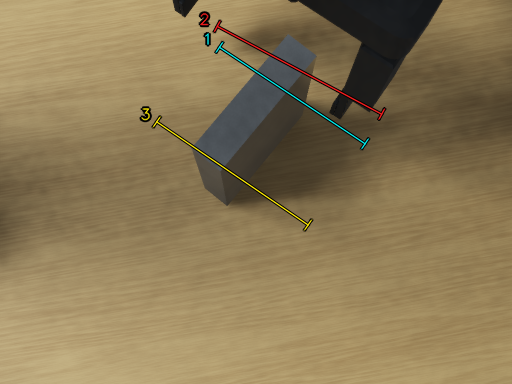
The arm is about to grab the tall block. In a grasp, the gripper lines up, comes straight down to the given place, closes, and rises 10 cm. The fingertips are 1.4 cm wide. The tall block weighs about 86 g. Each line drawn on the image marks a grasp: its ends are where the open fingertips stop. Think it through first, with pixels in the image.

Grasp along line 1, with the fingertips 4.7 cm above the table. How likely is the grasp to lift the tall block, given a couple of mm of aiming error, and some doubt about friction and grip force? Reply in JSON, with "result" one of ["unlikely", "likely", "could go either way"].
Open fingertips: (219, 47) and (365, 143)
Way in: clear.
The fingers overlap it by 4.4 cm from their tips.
Width at the pads: 1.7 cm
Once gripped, the pads press on it head-on.
Weight: about 86 g
Center of mass: (254, 129), 2.5 cm horizontally from the middle of where it's gripped
The pads can hold that.
Answer: {"result": "likely"}
